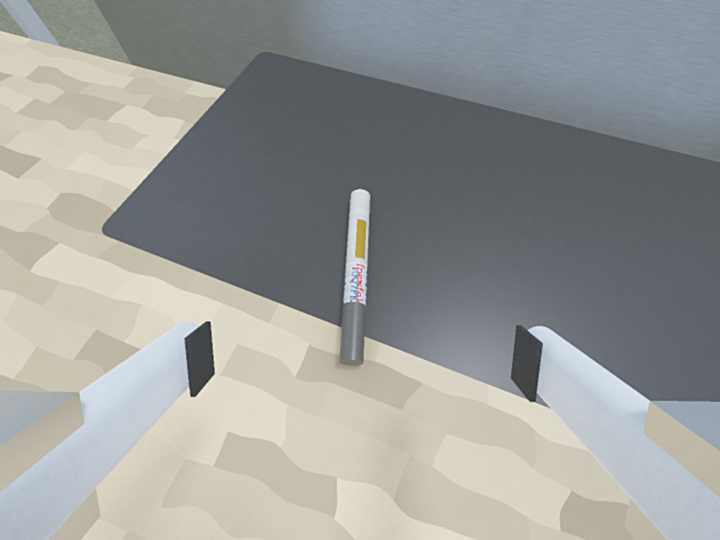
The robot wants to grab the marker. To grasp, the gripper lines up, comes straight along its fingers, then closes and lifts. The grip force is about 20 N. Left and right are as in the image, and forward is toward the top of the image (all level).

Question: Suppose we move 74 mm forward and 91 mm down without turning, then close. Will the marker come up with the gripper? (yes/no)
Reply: no

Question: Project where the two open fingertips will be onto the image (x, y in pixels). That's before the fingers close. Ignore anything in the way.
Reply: (283, 277) and (438, 279)

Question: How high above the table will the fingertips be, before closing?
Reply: 25 mm

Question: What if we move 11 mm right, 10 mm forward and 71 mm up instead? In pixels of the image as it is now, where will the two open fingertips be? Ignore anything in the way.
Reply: (141, 191) and (704, 196)

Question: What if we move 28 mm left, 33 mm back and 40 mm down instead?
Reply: (166, 452) and (422, 456)

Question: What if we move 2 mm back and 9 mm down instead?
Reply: (222, 358) and (504, 362)
